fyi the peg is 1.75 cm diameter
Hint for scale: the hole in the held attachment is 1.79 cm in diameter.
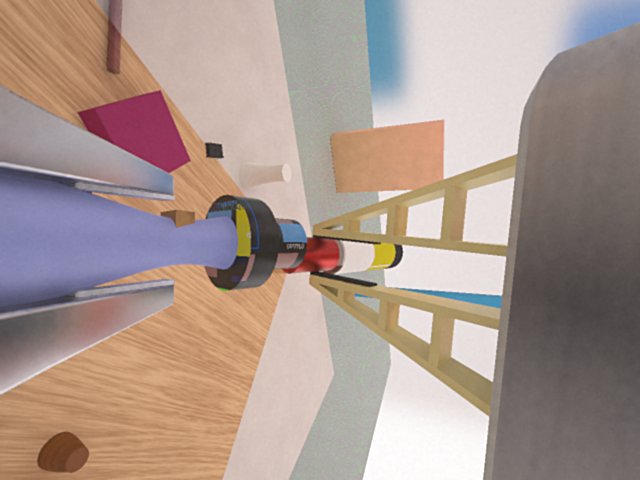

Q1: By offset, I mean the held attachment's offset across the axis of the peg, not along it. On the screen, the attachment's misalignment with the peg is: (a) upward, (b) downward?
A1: (a) upward
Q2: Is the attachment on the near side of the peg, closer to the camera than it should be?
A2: Yes
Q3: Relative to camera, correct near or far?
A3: Far
